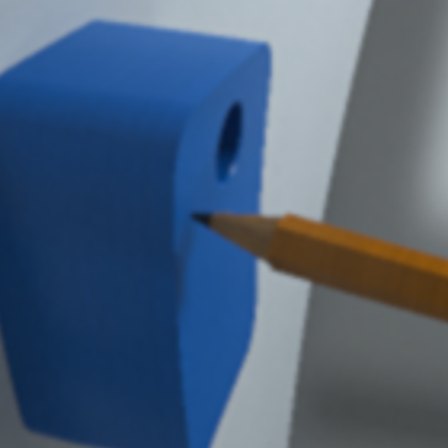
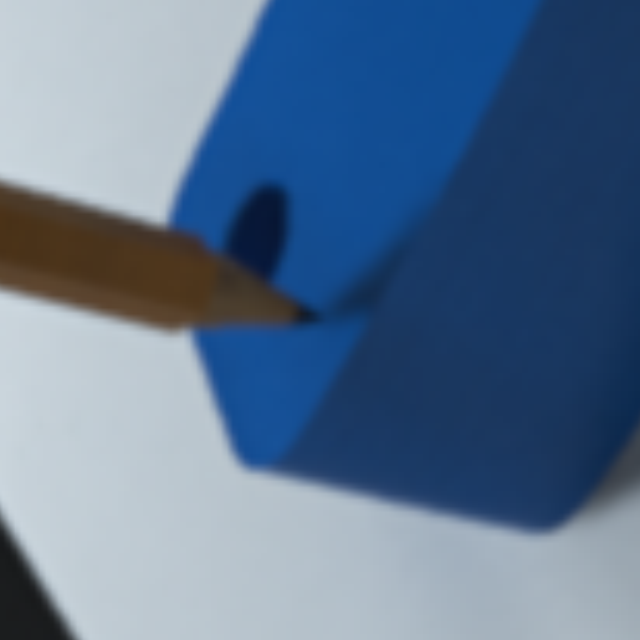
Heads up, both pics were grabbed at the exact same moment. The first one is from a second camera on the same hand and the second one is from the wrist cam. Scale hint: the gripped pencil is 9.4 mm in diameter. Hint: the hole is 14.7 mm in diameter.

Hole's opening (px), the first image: [230, 144]
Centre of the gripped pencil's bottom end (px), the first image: [192, 214]
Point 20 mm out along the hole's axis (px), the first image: [335, 162]
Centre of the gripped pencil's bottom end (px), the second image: [318, 319]
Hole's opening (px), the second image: [252, 244]
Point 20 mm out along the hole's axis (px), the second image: [90, 195]
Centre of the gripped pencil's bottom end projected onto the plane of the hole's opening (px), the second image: [320, 319]
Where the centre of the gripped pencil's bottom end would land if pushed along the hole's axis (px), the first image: [190, 214]
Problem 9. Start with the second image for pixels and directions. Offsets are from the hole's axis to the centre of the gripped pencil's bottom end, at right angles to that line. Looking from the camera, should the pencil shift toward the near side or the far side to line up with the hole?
Far side
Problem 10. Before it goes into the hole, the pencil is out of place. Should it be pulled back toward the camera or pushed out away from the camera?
Pushed out
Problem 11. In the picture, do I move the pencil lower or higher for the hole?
Move it higher in the picture.
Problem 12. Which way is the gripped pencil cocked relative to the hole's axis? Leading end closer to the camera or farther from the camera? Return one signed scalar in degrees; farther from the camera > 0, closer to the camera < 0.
8
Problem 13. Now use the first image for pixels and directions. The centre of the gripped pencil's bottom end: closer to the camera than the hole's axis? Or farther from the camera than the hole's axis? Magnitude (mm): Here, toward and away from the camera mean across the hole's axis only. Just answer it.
Closer, 16 mm
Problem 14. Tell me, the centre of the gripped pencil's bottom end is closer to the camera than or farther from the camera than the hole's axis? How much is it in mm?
Closer, 16 mm
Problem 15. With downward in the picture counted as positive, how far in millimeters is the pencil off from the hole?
+13 mm
